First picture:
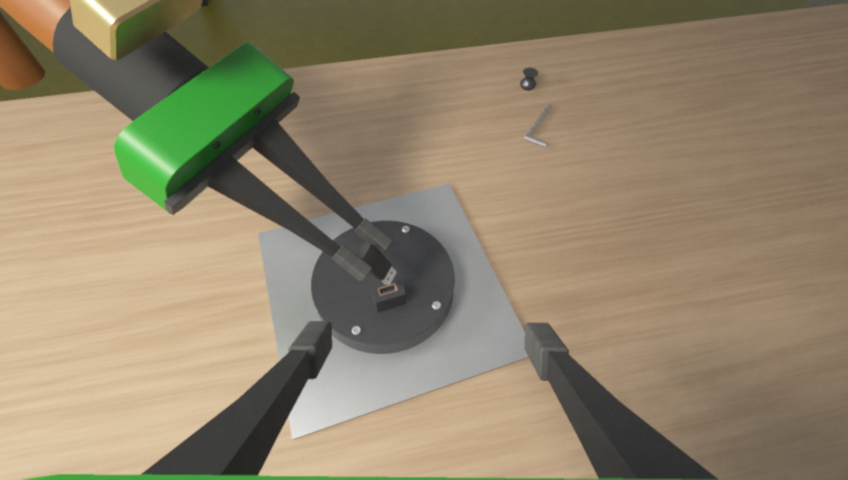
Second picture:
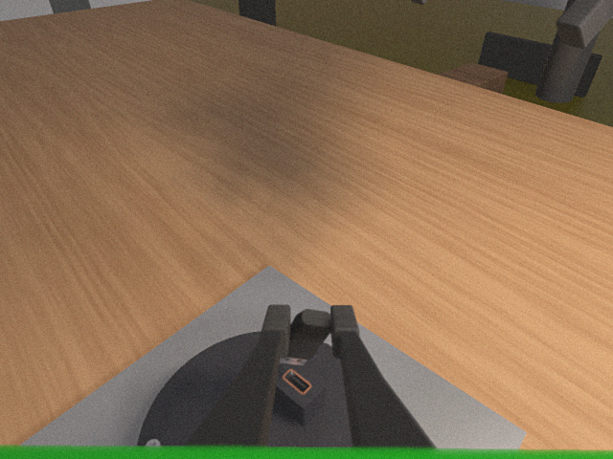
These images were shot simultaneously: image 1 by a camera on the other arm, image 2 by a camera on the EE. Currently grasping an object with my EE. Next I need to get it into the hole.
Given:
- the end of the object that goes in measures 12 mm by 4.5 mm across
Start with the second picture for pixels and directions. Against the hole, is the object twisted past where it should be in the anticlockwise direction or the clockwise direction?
anticlockwise
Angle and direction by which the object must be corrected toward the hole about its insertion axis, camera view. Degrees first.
41.1° clockwise
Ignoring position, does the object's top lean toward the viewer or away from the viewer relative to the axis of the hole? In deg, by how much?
toward, 15.5°
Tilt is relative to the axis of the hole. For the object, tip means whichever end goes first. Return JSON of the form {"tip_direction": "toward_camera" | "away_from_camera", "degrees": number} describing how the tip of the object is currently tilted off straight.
{"tip_direction": "away_from_camera", "degrees": 15.5}
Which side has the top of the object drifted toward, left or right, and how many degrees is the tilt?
Right, 13.5°
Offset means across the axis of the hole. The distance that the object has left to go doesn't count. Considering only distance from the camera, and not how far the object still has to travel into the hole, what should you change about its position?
Move it closer to the camera
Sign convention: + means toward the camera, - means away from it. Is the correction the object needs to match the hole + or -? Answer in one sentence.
The correction is +.
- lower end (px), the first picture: [390, 278]
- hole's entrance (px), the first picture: [387, 289]
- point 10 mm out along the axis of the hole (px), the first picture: [386, 282]
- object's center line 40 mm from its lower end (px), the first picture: [366, 253]
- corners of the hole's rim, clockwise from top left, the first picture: [378, 289], [394, 284], [396, 289], [380, 294]
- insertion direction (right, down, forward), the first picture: [0.00, 0.58, 0.81]
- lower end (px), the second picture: [290, 359]
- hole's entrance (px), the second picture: [296, 381]
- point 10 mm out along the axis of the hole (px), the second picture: [296, 369]
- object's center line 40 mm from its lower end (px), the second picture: [313, 323]
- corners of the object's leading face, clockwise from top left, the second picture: [278, 352], [303, 356], [303, 365], [277, 362]
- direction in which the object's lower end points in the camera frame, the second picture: [-0.24, 0.58, 0.78]
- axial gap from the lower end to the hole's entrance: 14.8 mm
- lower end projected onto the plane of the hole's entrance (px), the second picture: [291, 377]
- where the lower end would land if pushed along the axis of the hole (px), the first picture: [391, 288]
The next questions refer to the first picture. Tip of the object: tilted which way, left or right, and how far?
20.2° to the right
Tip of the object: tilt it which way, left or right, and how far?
20.2° to the left
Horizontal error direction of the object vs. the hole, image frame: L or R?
R
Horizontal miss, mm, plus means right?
3.2 mm
